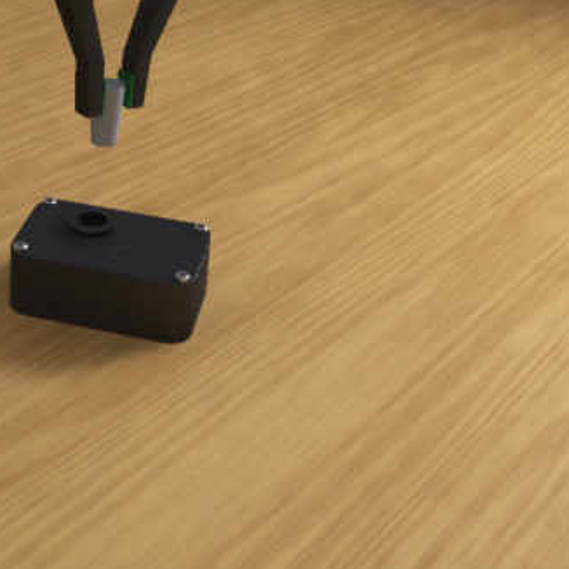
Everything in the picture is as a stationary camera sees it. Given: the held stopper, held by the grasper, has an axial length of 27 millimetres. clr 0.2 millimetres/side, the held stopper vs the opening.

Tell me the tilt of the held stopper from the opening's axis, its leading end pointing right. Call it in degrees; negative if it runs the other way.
-2.1

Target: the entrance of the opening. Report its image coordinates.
(91, 219)

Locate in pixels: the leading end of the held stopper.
(103, 141)

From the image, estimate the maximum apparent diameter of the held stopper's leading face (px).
26 px

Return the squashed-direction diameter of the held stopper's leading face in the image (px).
10 px

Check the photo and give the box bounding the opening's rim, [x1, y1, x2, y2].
[76, 211, 107, 227]

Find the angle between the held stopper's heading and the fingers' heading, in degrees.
0.0°

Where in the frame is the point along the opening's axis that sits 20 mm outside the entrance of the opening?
(93, 179)

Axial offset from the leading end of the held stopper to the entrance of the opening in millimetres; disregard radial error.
38.4 mm

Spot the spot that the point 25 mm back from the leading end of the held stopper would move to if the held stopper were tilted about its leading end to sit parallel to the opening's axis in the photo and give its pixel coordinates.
(105, 89)

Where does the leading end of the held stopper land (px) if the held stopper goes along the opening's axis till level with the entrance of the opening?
(99, 218)
